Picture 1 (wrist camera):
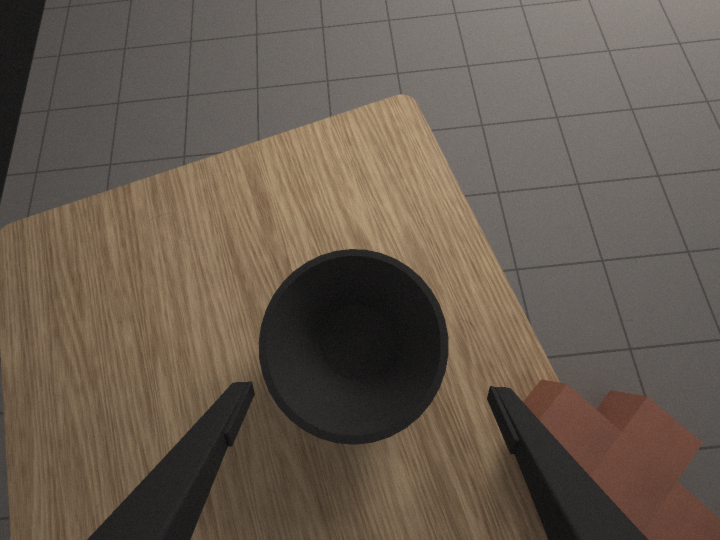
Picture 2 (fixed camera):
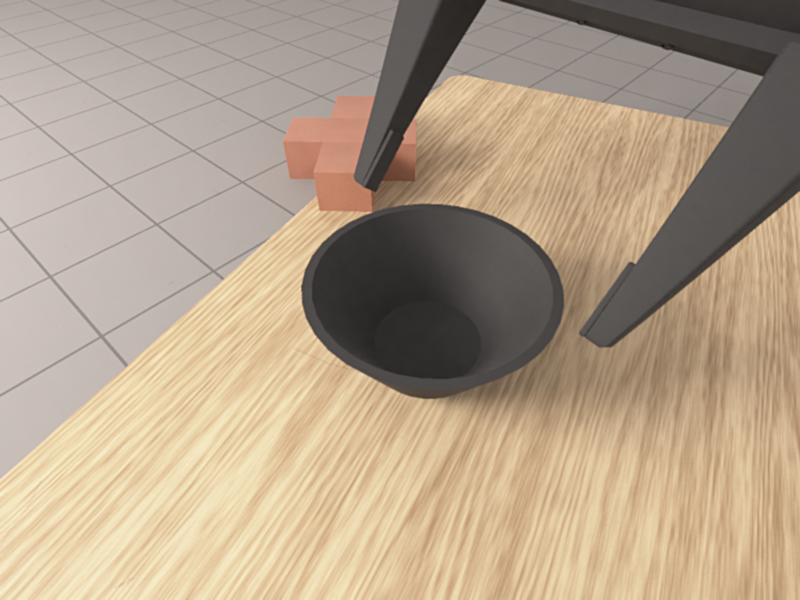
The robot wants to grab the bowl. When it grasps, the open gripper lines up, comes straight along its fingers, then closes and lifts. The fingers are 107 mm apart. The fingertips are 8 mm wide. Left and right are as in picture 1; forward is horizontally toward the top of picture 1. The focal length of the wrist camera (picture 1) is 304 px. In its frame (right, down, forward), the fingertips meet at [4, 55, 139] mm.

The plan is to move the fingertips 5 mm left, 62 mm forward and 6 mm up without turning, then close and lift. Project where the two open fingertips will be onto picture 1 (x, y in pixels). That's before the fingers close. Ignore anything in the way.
[250, 255] and [468, 256]

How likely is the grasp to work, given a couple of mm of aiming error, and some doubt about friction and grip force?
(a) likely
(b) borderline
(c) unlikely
c

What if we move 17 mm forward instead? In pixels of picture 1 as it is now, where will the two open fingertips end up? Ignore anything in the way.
[256, 350] and [484, 354]

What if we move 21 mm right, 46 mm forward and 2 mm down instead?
[303, 290] and [518, 292]

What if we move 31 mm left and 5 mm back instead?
[187, 397] and [420, 402]
